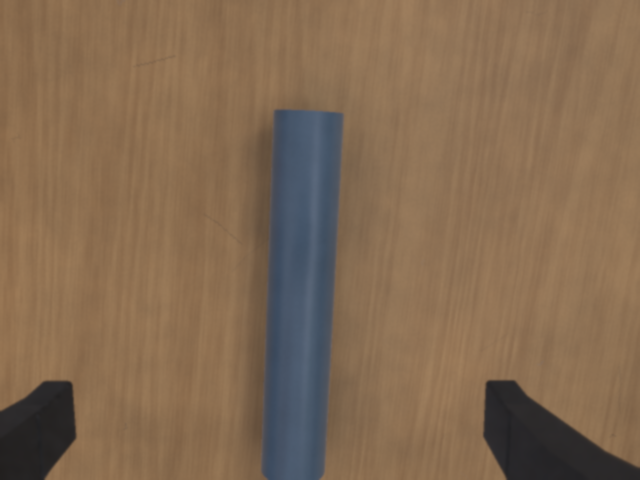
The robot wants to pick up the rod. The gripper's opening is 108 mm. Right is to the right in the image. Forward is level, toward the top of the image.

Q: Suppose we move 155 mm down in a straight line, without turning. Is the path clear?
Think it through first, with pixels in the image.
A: Path of the gripper's tip: (279, 409) to (298, 278)
Height above the table: 123 mm to -32 mm
After 123 mm, a finger hits the table at (176, 277).
Answer: No.
